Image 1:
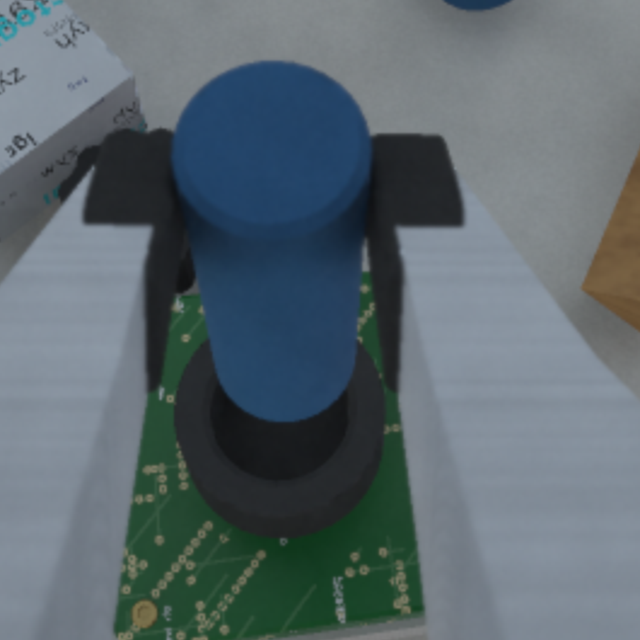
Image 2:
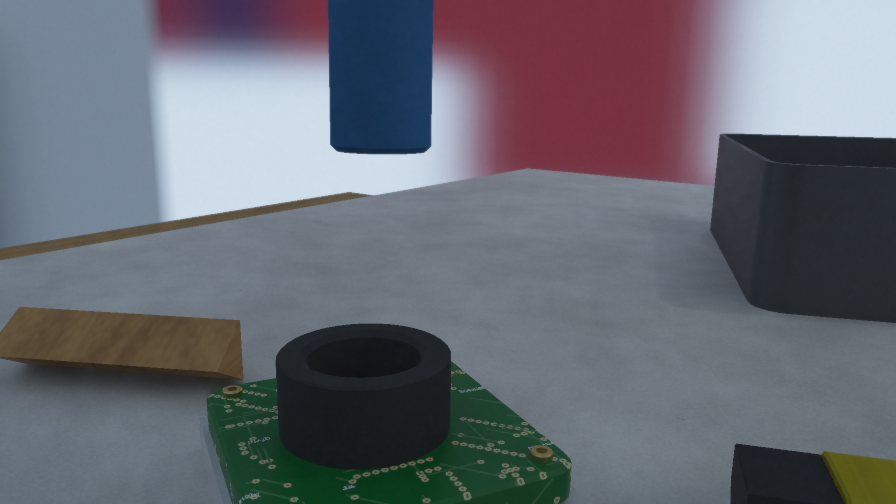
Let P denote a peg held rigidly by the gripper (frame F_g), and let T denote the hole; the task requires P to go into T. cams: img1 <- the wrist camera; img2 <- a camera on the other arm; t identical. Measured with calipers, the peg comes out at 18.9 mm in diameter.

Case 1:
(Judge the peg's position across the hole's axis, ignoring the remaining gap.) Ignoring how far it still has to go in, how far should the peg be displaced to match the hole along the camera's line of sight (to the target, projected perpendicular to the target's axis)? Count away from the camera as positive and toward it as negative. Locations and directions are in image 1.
+4.7 mm
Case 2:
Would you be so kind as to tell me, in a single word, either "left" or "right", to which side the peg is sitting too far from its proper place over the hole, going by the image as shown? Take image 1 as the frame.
right
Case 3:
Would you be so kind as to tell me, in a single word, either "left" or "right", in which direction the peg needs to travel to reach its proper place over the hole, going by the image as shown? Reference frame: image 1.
left
